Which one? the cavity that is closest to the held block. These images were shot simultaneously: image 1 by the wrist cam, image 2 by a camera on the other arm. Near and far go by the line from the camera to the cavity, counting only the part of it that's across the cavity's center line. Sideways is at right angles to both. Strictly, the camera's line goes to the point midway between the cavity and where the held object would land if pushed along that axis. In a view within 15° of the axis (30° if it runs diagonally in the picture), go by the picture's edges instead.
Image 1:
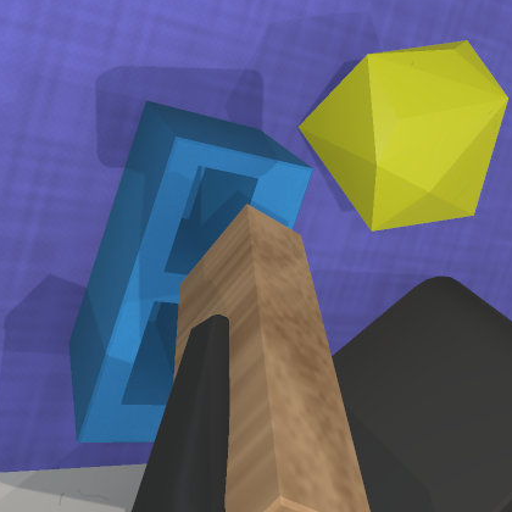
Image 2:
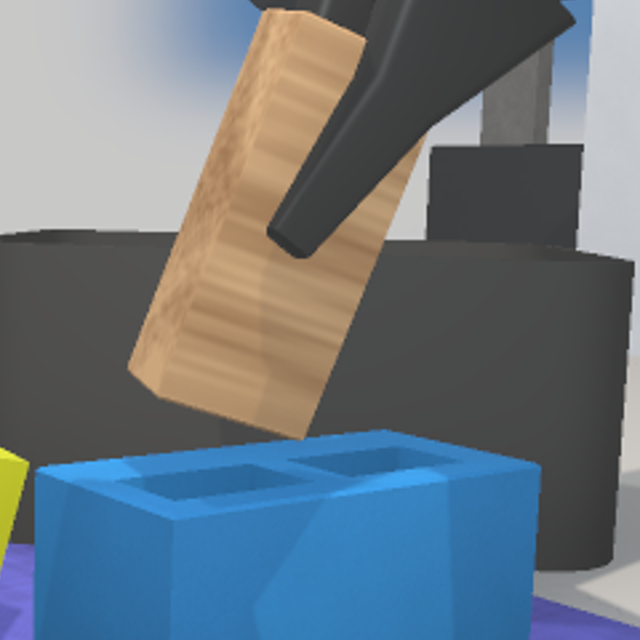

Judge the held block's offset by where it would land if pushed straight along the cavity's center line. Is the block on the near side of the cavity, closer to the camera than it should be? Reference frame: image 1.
No
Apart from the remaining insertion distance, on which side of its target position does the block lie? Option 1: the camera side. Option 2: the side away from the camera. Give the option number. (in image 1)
2
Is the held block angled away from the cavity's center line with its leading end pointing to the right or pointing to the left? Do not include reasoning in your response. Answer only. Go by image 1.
right
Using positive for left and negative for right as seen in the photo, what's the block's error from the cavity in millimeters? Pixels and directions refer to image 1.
-0.9 mm
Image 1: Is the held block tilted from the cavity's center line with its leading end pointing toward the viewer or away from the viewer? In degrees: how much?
0 deg
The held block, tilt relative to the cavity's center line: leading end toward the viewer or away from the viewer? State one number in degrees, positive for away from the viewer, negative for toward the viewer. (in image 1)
0
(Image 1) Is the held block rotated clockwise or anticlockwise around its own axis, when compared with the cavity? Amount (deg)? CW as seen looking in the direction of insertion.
clockwise, 15 deg
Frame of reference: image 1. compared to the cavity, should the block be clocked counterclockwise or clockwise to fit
counterclockwise
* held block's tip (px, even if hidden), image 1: [239, 258]
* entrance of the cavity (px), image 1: [212, 224]
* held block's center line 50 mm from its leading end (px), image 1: [257, 474]
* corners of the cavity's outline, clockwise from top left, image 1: [198, 165], [258, 178], [224, 279], [163, 272]
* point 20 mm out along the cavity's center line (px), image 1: [238, 263]
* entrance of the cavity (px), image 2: [214, 481]
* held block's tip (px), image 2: [213, 406]
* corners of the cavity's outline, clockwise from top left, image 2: [113, 480], [250, 463], [315, 482], [174, 501]
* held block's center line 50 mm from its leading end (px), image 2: [325, 122]
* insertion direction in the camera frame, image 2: [-0.03, 0.99, 0.14]
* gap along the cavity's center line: 11.5 mm
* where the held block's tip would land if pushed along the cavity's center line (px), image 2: [211, 474]
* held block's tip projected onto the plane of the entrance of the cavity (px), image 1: [225, 237]
